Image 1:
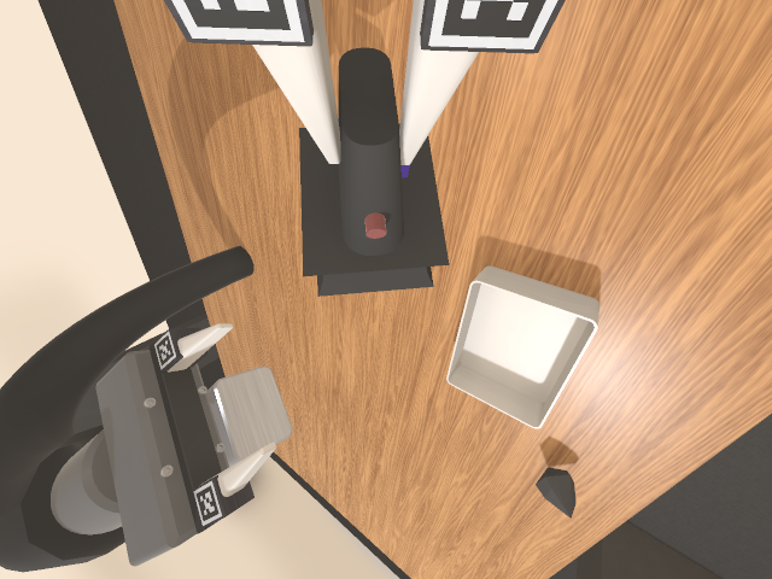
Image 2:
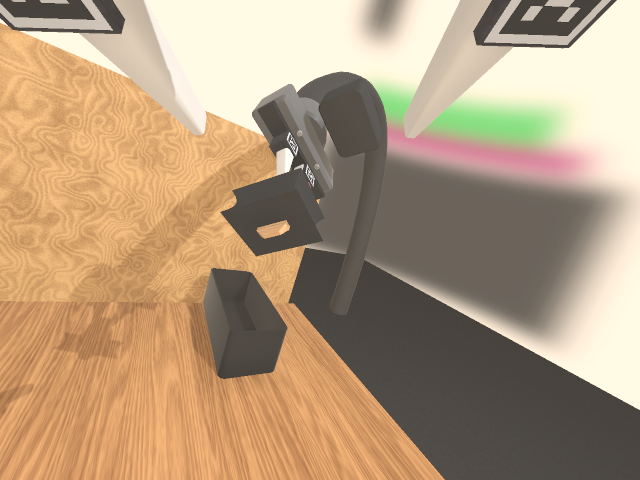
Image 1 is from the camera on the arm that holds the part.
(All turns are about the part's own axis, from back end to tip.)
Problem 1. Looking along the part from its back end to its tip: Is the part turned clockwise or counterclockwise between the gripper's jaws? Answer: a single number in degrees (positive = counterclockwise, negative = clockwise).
5
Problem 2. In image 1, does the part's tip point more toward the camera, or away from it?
away
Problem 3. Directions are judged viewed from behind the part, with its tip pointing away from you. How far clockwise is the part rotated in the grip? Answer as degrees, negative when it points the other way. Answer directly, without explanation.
-5
